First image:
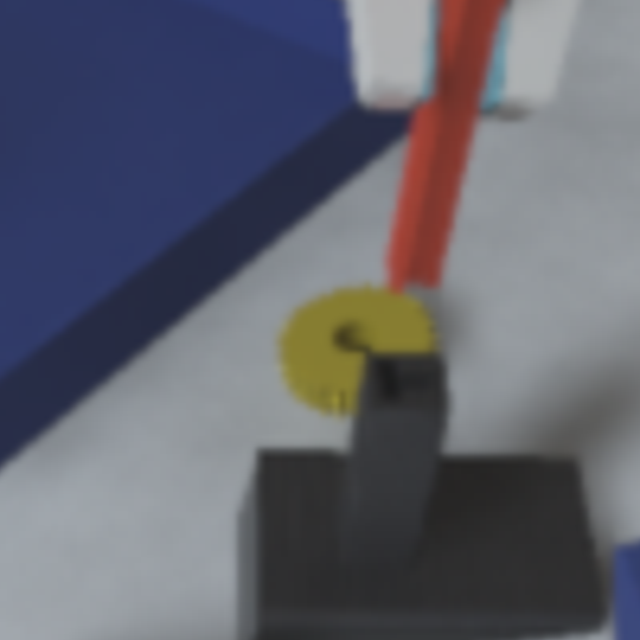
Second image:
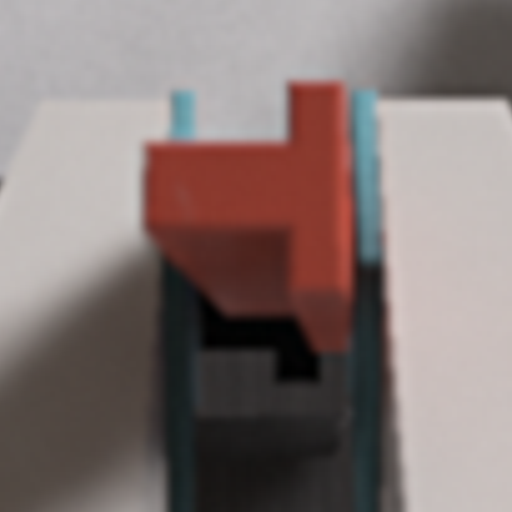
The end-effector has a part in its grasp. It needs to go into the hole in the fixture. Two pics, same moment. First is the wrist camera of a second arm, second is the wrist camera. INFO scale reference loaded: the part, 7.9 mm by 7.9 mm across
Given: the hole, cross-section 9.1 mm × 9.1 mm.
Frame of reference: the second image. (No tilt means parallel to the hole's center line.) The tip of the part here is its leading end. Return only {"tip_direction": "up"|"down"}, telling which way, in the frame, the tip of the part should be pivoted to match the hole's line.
{"tip_direction": "down"}

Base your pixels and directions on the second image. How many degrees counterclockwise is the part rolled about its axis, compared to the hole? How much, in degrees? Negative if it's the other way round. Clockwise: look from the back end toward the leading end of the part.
-1

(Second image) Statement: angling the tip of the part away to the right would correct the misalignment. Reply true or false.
false

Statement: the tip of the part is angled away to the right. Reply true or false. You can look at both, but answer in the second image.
true

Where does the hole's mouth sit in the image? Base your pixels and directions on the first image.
(407, 380)

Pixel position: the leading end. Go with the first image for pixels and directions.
(412, 279)

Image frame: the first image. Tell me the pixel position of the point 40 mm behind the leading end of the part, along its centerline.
(461, 51)

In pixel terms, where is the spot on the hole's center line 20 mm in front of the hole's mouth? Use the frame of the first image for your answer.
(426, 287)

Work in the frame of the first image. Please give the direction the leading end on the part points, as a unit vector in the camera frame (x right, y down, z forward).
[-0.25, 0.80, 0.54]

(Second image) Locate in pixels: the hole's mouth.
(256, 317)

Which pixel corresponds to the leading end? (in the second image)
(290, 287)

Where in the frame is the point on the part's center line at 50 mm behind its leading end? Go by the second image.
(266, 235)

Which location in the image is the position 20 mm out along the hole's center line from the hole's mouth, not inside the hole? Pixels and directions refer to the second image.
(254, 279)

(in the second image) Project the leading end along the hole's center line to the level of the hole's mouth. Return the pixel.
(288, 326)

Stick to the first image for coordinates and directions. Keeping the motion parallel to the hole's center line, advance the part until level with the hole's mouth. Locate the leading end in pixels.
(393, 377)

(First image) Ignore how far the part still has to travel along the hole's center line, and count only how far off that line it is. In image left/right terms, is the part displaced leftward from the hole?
Yes

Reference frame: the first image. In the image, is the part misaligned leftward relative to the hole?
Yes

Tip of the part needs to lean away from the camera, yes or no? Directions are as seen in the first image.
Yes

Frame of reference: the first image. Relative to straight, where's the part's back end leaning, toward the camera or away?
It's leaning away from the camera.
